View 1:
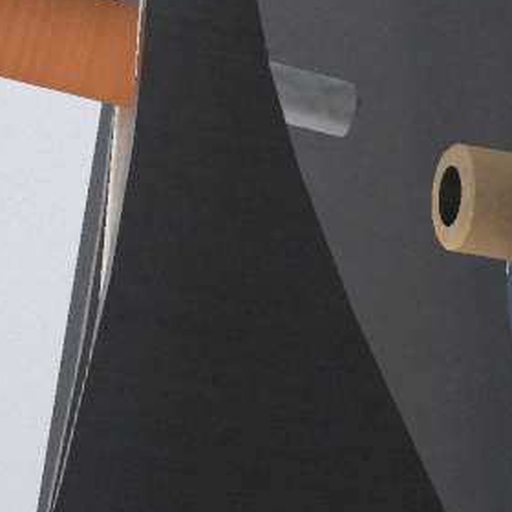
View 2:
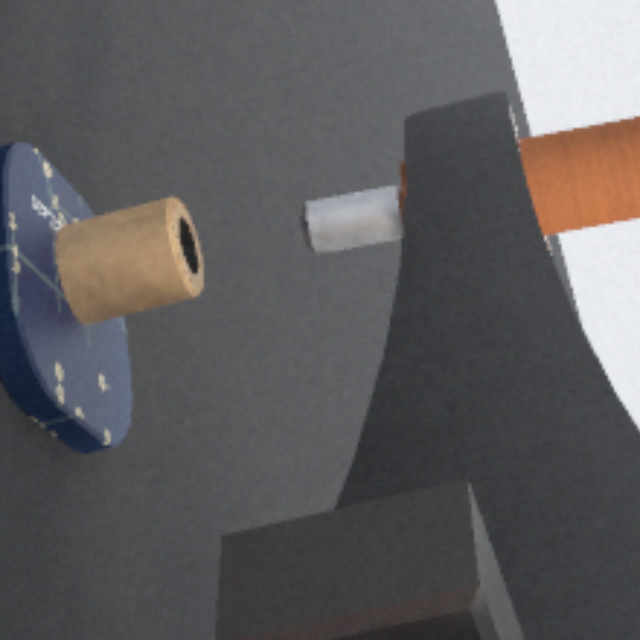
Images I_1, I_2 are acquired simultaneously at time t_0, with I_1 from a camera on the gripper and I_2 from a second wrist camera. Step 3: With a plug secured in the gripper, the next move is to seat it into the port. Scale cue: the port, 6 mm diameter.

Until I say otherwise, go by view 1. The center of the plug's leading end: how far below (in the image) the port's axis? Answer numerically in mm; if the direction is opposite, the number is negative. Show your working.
Leading end at (353, 111), port at (449, 195)
Gap along the axis ≈ 10.7 mm
Pushed straight in, it lands at (453, 128)
Its miss has a component of 67.0 px up in the image
Scale that way ≈ 10.18 px/mm
Offset = 67.0 / 10.18 = 6.6 mm
Answer: -6.6

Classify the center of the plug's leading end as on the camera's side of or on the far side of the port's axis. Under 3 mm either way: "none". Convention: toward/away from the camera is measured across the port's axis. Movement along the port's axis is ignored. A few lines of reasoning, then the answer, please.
View 1: leading end at (353, 111), port at (449, 195)
View 2: leading end at (304, 229), port at (188, 245)
Let g be the gap along the axis, d the offset away from view 1's camera, and s the offset downward in view 1
s ≈ -6.6 mm
In view 1 it looks 10.1 mm out along the axis: 0.93 g + 0.37 d + 0.01 s = 10.1
In view 2 it looks 1.4 mm across the axis (down is positive): -0.95 d - 0.32 s = 1.4
Solving: g = 10.6 mm, d = 0.7 mm
Answer: none

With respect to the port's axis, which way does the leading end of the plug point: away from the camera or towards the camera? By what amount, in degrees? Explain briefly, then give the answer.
If it were straight, the plug would be seen about 73° from end-on
It's seen about 71° from end-on
Its back end leans 73 - 71 = 2° towards the camera, so its leading end points away from the camera
Answer: Away, 2°
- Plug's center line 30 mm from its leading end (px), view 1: (66, 38)
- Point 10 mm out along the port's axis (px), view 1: (354, 179)
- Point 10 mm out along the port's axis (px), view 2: (283, 221)
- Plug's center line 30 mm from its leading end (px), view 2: (594, 175)
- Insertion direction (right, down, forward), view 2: [-0.95, 0.26, 0.15]
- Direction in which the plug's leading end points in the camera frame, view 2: [-0.98, 0.19, 0.10]
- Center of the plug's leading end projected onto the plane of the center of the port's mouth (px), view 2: (205, 254)
